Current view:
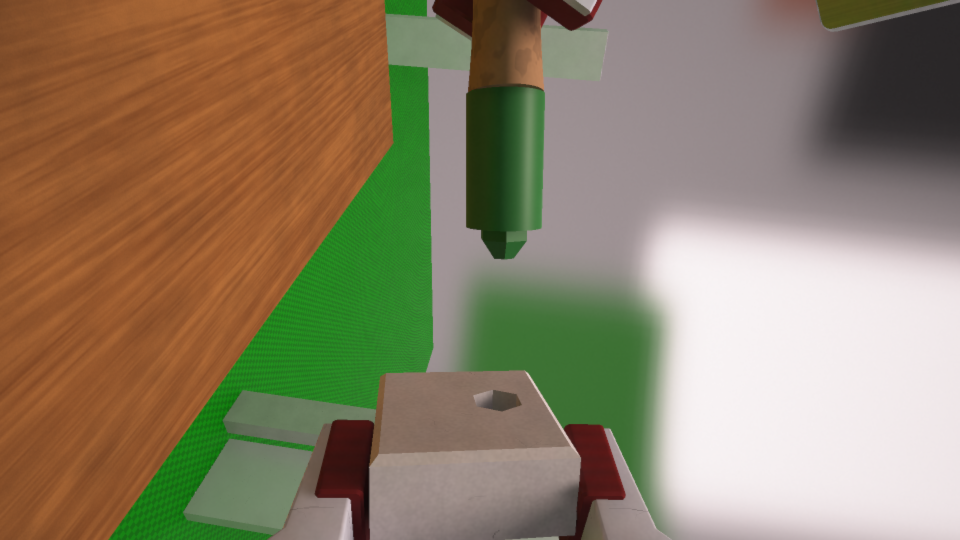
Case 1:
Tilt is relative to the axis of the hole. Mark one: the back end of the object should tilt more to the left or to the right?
right
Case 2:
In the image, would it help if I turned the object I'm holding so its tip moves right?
No
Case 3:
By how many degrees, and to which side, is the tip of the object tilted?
2° to the right
